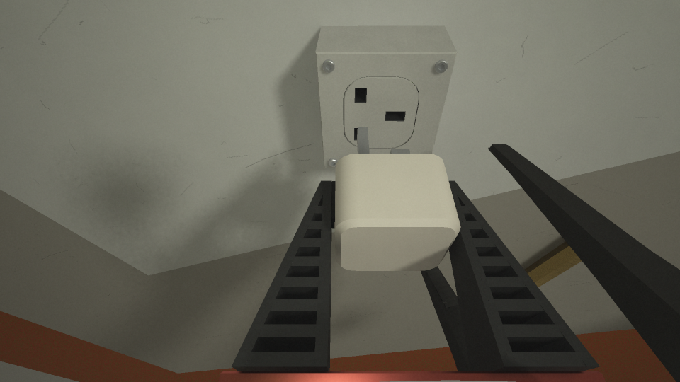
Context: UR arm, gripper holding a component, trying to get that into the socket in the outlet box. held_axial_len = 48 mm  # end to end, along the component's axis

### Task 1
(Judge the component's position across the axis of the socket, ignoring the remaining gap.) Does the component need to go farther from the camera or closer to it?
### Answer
Closer to the camera, by 2 mm.
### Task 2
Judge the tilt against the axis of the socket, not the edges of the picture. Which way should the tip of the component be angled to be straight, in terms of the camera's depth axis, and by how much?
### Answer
Away from the camera, 6°
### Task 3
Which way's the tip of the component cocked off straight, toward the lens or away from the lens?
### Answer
Toward
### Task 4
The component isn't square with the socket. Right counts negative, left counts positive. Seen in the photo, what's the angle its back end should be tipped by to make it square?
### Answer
2°
